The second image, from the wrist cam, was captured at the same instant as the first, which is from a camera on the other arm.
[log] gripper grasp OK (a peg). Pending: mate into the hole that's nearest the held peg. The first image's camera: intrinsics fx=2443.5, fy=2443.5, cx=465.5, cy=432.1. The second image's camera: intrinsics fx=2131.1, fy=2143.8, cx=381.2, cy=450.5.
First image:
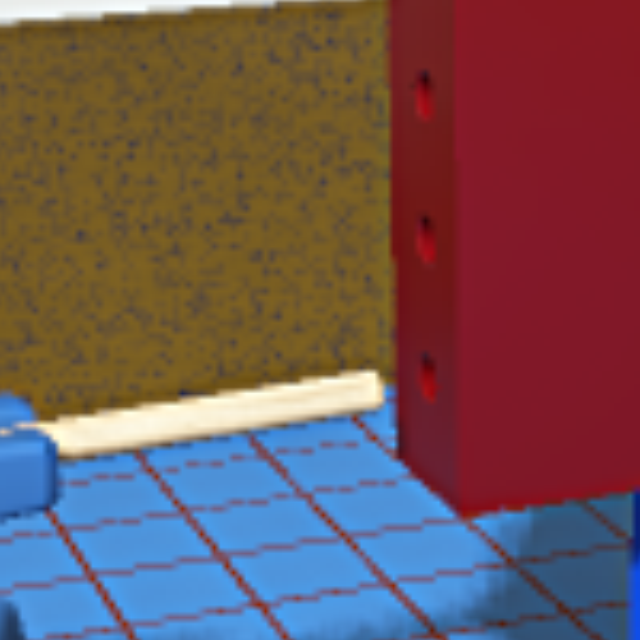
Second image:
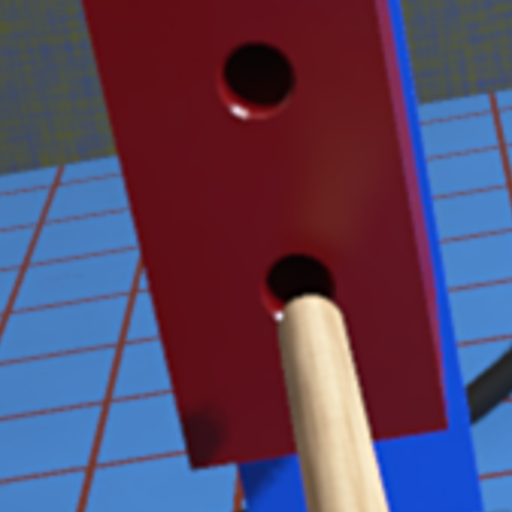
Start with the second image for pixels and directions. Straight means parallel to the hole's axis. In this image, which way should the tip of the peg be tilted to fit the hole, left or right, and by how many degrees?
Right, 5.1 degrees
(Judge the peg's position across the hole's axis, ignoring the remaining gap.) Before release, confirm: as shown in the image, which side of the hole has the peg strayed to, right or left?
Right
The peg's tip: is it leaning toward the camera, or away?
away
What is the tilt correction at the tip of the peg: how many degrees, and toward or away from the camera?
1.6° toward the camera
